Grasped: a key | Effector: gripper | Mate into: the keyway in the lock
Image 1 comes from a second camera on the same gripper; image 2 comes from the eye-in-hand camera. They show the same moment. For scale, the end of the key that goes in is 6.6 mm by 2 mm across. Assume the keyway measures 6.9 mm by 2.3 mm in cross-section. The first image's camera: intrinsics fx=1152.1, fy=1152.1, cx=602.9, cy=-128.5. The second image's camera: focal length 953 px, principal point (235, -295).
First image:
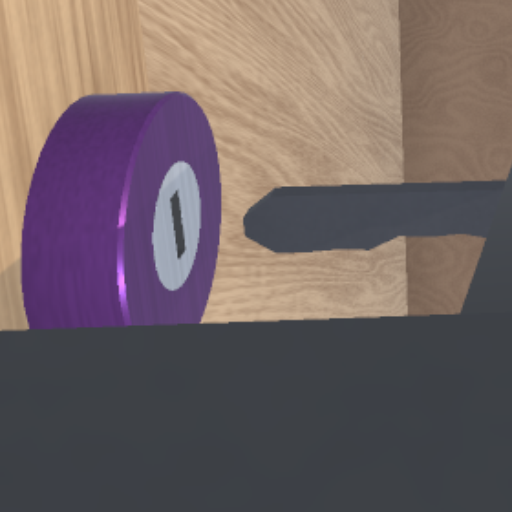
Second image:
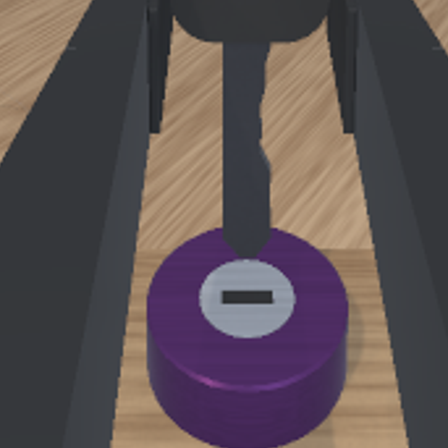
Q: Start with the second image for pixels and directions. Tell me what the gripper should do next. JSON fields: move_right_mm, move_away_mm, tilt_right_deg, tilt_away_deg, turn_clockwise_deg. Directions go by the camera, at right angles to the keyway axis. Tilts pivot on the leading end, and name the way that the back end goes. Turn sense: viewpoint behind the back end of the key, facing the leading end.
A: {"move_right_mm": 0.0, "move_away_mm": 0.0, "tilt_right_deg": 0, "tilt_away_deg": 0, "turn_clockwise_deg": 0}
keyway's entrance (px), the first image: (177, 224)
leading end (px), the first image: (246, 222)
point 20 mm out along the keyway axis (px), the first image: (372, 217)
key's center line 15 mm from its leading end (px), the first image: (393, 218)
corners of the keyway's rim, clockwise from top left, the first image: (177, 188), (185, 249), (177, 261), (169, 199)
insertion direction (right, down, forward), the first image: [-1.00, 0.04, 0.01]
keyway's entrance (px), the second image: (247, 297)
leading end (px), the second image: (247, 251)
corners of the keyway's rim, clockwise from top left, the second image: (221, 290), (272, 290), (273, 304), (221, 304)
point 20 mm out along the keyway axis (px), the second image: (247, 165)
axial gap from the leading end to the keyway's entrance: 7.1 mm
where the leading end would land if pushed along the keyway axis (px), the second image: (247, 297)
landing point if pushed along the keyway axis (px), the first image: (177, 225)
